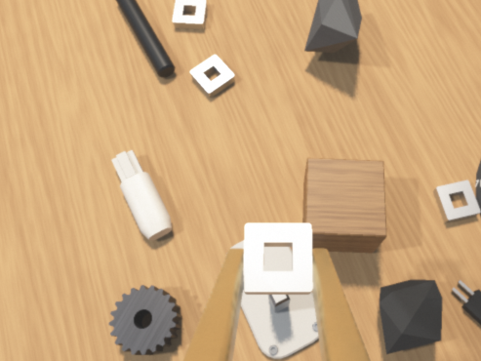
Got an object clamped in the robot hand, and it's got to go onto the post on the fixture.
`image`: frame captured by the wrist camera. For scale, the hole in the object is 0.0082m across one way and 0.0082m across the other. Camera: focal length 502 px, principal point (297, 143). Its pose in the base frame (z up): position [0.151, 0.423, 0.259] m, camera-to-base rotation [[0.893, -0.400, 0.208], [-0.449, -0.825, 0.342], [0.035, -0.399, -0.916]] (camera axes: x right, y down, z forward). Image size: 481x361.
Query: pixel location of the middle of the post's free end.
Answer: (278, 294)

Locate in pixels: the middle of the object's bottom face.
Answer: (278, 261)

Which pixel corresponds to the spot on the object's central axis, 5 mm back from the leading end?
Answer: (278, 257)

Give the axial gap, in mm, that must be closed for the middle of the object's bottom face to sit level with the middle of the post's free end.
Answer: Hard to tell from nearly end-on: roughly 67 to 90 mm. A look from the side would help.

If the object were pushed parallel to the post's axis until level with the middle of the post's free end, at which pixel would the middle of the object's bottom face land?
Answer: (278, 294)

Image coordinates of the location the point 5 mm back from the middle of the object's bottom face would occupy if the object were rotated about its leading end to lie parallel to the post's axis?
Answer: (278, 257)

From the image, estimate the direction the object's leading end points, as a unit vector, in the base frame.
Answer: [0.00, 0.00, -1.00]

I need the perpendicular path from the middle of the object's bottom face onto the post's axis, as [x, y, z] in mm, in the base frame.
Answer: [0.3, -0.1, 0.0]

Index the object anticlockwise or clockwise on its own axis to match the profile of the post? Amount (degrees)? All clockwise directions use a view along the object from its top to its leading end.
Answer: anticlockwise, 26 degrees

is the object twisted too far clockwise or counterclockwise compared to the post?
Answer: clockwise

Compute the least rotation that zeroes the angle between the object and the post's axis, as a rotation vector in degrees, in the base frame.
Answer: [0, 0, 0]
